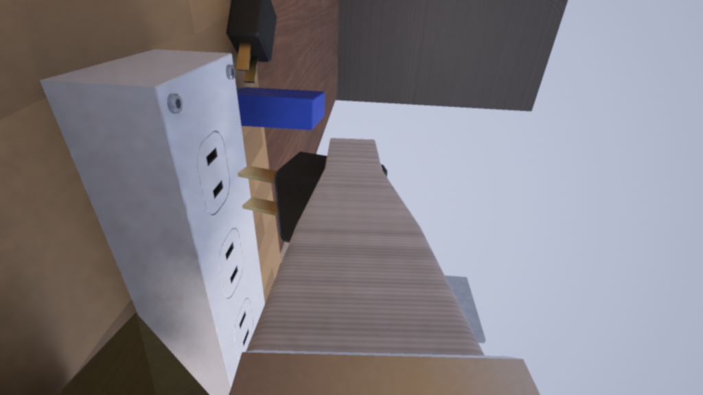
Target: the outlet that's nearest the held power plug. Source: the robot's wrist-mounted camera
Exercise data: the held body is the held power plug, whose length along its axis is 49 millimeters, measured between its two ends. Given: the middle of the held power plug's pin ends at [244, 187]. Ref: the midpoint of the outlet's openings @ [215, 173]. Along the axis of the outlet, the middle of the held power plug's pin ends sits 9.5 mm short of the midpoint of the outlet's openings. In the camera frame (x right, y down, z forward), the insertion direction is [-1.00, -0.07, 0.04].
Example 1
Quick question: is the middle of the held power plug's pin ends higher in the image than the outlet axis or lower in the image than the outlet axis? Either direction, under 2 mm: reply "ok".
lower
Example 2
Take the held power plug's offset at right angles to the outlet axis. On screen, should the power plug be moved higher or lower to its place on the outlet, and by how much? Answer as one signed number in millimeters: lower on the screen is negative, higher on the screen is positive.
+4.1 mm
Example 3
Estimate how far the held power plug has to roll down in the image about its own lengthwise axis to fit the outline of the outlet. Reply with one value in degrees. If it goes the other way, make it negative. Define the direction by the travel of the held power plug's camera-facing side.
1
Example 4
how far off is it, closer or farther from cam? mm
farther, 2.7 mm
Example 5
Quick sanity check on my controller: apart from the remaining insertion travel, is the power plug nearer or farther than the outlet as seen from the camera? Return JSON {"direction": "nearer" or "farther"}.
{"direction": "farther"}
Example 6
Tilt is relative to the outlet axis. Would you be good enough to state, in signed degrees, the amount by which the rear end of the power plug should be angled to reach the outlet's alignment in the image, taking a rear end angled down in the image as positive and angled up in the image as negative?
-6°
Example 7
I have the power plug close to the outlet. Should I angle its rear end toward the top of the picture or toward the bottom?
Top
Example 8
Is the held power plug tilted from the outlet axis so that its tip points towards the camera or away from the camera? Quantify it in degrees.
13 degrees away
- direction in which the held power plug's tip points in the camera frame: [-0.95, -0.18, 0.25]
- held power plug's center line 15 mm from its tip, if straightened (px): [286, 189]
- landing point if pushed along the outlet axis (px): [217, 185]
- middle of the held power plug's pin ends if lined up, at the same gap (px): [242, 175]
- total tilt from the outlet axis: 14 degrees
